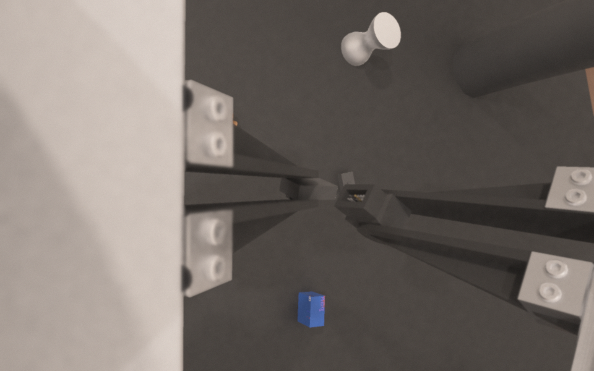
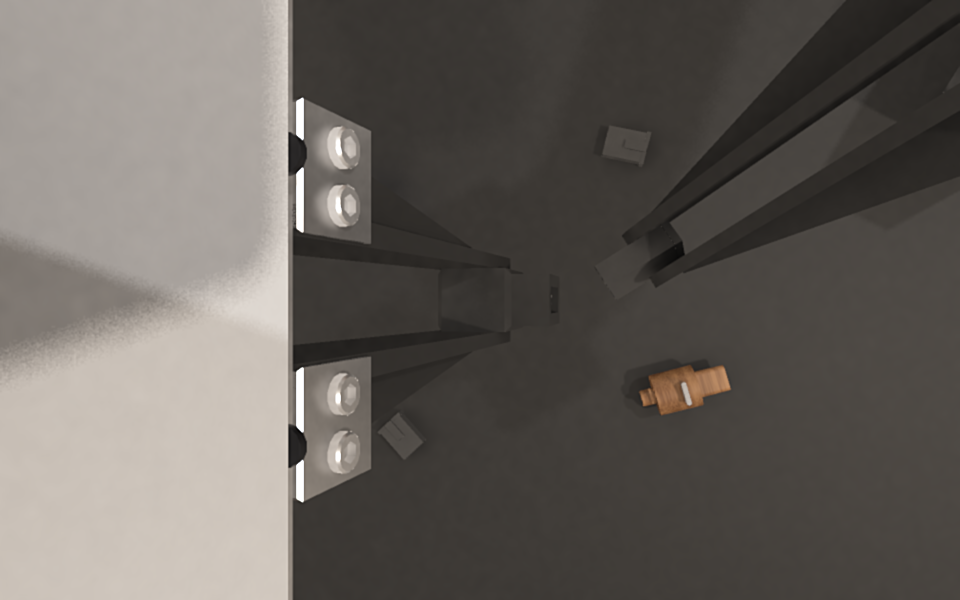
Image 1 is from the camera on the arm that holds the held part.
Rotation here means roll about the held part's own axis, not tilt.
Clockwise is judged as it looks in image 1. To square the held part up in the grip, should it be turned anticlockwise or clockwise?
Anticlockwise

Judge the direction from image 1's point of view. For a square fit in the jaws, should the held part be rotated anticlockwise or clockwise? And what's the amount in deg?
15.5° anticlockwise

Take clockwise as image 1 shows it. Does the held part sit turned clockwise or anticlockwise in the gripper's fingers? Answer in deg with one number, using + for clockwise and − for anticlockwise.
15.5

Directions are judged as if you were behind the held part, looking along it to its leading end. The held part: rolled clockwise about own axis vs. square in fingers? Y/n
Yes
